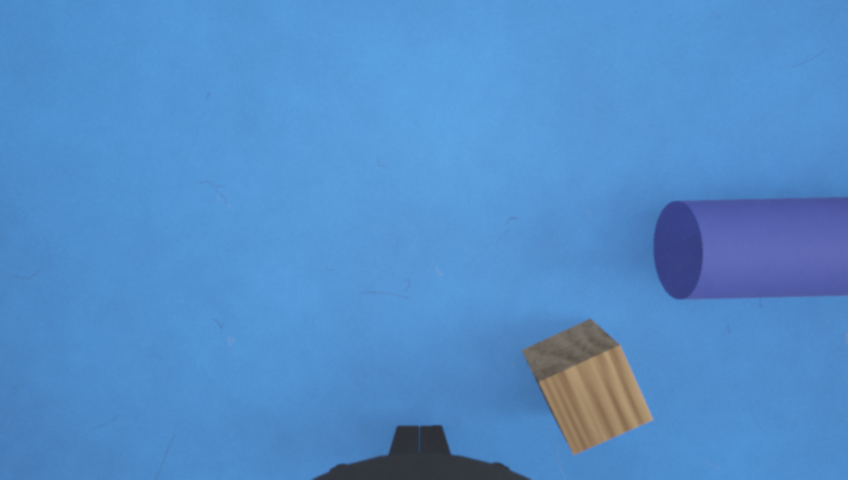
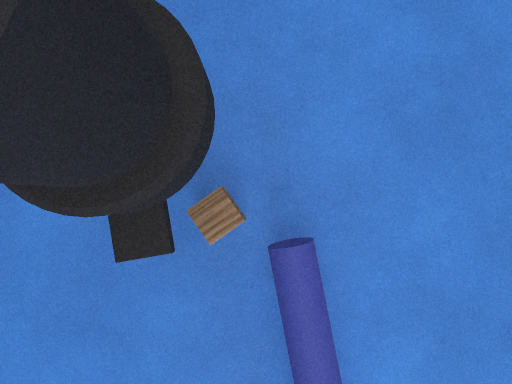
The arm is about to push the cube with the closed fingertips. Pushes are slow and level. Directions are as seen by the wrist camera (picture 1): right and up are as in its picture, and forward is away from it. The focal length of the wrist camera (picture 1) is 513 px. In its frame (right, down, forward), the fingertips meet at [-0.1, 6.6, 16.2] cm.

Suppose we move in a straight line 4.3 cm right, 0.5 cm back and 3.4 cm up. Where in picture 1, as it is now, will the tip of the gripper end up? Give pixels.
[558, 345]

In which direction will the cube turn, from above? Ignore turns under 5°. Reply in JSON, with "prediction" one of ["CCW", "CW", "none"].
{"prediction": "CW"}
